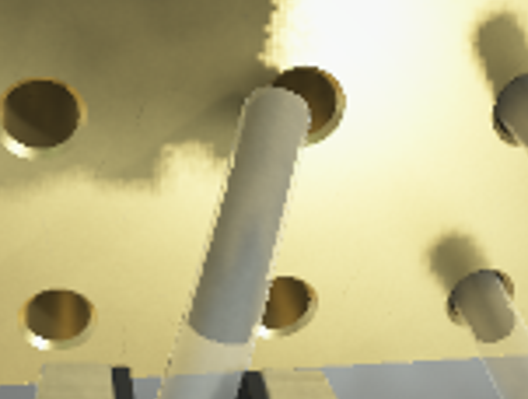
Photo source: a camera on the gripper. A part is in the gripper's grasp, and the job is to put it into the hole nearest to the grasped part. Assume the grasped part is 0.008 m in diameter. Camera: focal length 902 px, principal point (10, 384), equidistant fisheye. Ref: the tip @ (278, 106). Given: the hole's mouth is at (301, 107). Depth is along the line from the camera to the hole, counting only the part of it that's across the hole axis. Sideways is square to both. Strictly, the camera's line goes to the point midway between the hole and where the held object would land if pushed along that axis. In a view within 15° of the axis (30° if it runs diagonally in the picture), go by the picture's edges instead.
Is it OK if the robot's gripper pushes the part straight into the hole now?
Not yet. Tilt the part's rear end 32° to the right and 13° nearer to the camera, pivoting on its tip. Move the part 2.4 mm to the right and 2.9 mm further from the camera. Then guide it straight in.
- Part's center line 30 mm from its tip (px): (217, 332)
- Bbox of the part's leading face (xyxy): [249, 86, 308, 125]
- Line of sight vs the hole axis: 31°
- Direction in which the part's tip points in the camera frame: [0.34, -0.90, 0.27]
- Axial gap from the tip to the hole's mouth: 2.2 mm
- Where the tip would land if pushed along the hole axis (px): (274, 98)
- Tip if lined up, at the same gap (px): (306, 115)
